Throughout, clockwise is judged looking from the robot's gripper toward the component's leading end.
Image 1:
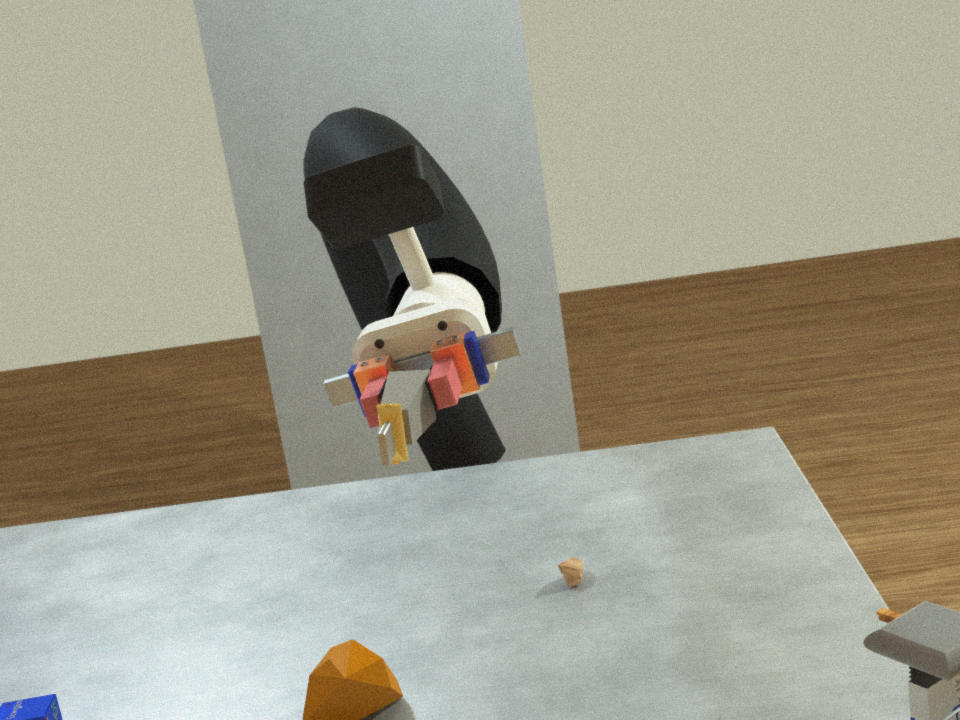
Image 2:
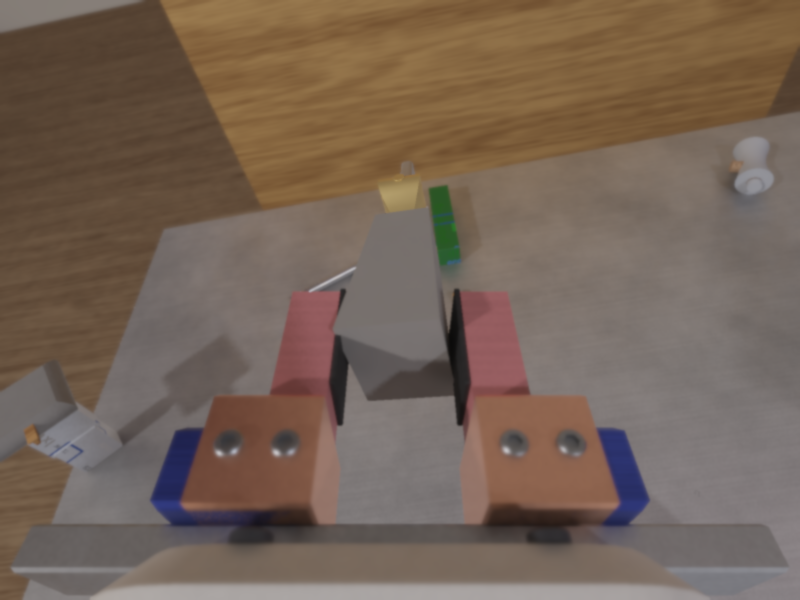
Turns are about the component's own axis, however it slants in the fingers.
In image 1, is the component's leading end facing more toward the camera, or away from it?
Toward

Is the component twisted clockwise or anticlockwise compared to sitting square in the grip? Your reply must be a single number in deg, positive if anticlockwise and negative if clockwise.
12
